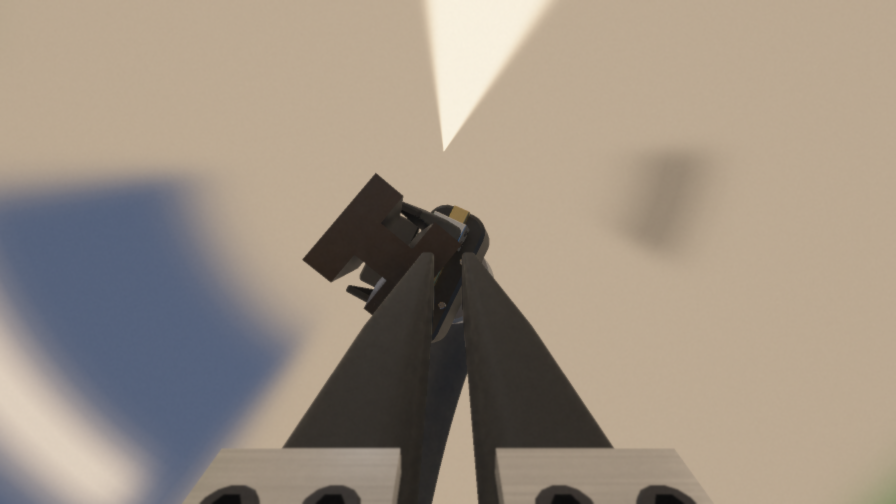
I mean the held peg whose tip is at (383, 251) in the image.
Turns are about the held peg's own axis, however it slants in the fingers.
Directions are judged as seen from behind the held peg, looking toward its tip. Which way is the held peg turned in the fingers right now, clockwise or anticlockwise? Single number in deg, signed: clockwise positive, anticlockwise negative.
-13

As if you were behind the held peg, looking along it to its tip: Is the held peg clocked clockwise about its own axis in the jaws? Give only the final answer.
No

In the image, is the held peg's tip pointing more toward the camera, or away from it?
Toward
